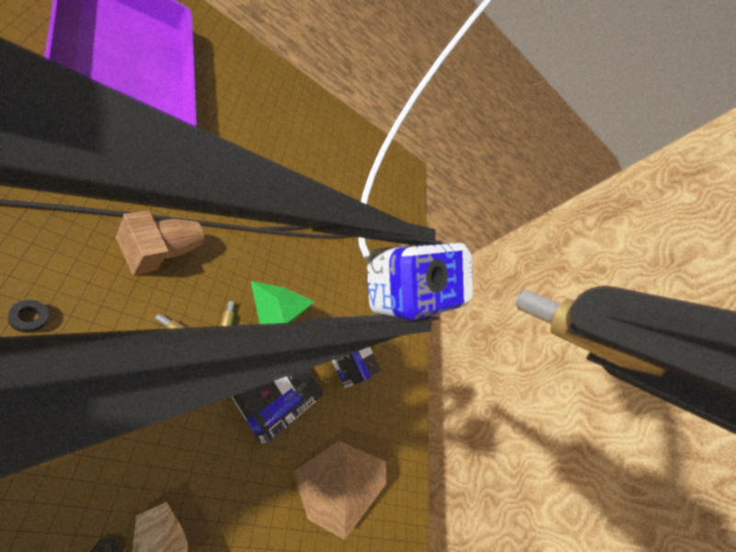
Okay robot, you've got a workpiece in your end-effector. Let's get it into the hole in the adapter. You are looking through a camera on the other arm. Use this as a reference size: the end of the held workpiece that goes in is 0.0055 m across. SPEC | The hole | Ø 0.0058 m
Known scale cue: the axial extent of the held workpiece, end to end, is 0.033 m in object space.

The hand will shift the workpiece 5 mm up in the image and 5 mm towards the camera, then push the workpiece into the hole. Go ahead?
No. Swing the workpiece's back end 18° up in the image and 3° towards the camera, pivoting on its tip. Then make that move, and guide it straight in.
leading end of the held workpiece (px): (519, 298)
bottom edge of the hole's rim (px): (436, 285)
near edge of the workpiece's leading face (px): (516, 298)
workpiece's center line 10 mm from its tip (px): (557, 314)
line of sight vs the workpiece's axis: 66°
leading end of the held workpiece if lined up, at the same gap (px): (510, 278)
